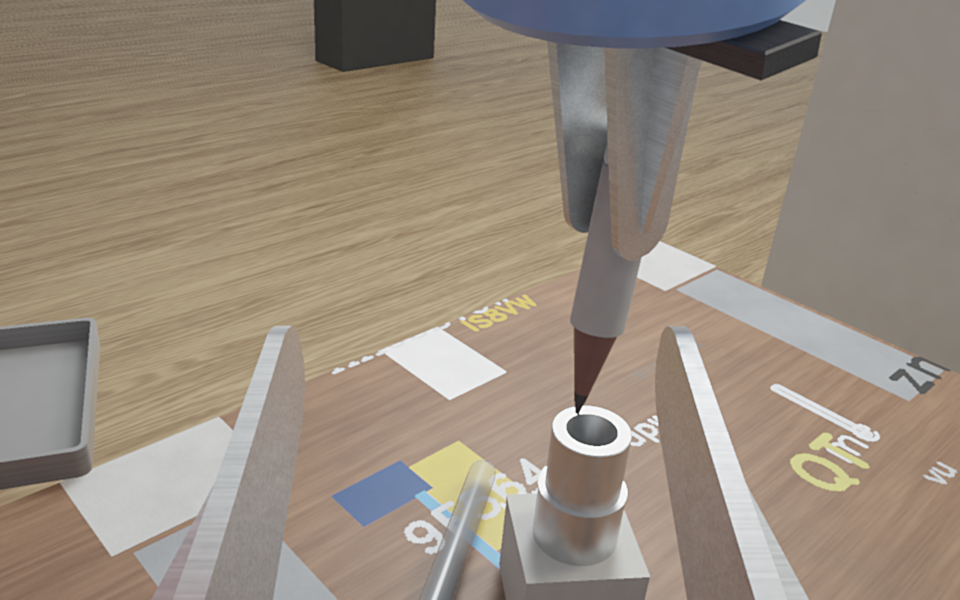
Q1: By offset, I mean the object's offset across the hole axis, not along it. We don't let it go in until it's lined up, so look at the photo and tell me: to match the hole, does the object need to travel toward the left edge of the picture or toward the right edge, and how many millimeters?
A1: Toward the right edge, 5.4 mm

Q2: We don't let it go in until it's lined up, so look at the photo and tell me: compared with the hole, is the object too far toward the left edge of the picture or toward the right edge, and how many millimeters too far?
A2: Toward the left edge, 5.4 mm

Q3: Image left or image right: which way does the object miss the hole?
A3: Image left

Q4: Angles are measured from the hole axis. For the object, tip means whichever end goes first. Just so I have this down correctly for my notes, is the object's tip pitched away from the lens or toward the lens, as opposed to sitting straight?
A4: Toward

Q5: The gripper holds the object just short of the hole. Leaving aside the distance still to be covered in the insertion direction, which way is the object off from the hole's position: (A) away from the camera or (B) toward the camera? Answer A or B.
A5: B

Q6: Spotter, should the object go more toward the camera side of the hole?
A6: No

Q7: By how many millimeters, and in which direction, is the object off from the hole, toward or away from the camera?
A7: 12.5 mm toward the camera

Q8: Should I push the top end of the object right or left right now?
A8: Left
